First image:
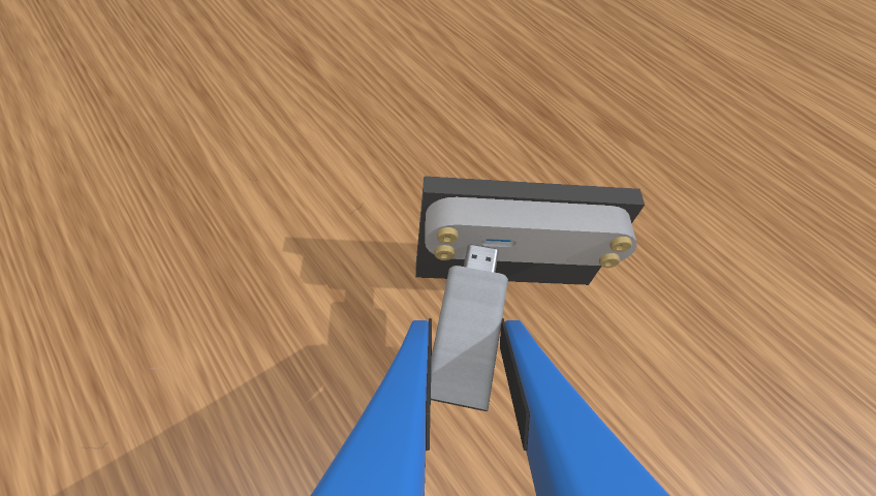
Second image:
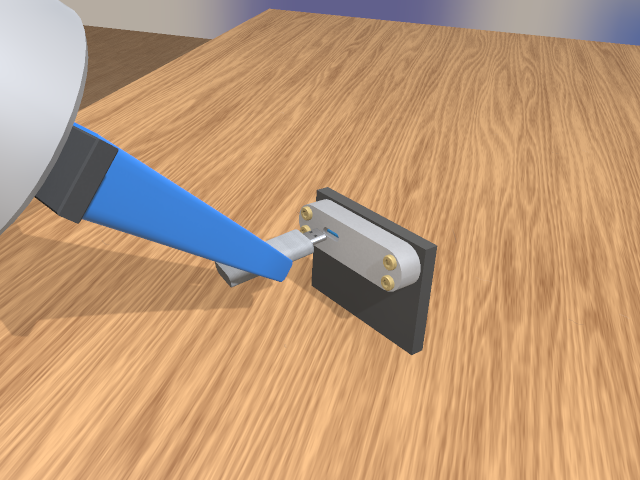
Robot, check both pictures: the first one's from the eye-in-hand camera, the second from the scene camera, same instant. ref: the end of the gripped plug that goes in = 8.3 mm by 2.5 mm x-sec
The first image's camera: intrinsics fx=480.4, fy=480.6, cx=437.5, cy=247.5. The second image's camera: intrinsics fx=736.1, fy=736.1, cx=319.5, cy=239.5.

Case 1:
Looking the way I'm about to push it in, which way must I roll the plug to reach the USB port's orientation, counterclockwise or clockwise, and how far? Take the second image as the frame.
Clockwise, 5°.
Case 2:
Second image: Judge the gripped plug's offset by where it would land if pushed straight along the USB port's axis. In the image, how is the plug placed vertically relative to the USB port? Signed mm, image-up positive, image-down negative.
+1.3 mm
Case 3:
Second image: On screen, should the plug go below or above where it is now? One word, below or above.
below
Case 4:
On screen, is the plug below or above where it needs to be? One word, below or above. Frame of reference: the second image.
above
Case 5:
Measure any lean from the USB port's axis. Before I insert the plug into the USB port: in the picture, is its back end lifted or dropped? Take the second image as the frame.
Dropped
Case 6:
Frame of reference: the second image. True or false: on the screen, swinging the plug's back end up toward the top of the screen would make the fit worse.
False
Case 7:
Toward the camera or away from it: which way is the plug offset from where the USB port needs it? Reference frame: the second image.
Away
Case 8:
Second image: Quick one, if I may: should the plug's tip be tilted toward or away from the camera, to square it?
Away
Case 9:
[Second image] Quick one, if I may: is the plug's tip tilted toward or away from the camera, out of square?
Toward
